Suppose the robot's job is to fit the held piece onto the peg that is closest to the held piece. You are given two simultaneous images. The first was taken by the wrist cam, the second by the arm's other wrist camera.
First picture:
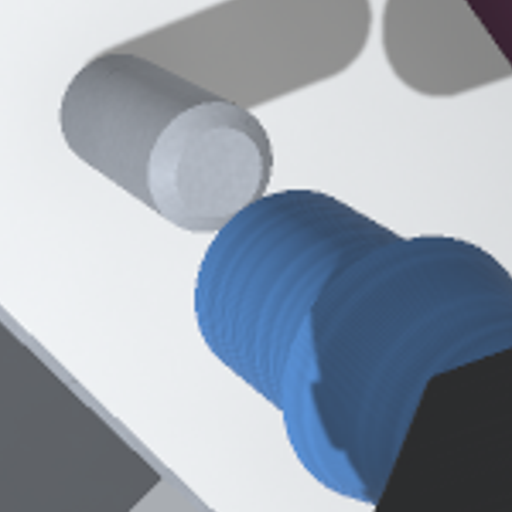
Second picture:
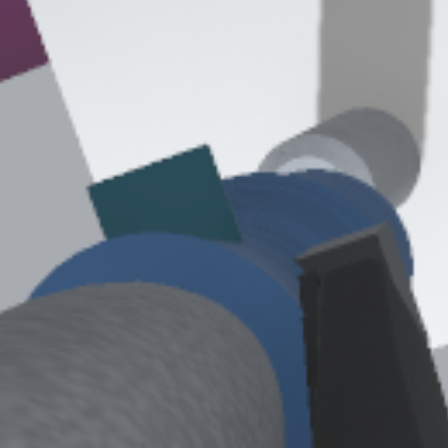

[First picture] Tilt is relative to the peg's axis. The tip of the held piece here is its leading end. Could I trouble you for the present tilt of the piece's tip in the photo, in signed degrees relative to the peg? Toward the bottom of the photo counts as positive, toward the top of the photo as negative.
-1.8°
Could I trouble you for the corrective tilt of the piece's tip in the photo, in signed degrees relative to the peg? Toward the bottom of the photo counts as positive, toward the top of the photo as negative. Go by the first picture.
+1.8°
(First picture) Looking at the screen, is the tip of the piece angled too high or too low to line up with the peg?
Too high
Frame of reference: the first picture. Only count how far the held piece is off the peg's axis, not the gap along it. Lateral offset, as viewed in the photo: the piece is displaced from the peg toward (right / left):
Left
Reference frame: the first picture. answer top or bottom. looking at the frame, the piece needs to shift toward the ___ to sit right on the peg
top
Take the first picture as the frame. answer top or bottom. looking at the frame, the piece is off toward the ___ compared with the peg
bottom
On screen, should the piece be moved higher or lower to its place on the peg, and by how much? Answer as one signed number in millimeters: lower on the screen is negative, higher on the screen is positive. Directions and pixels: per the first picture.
+6 mm
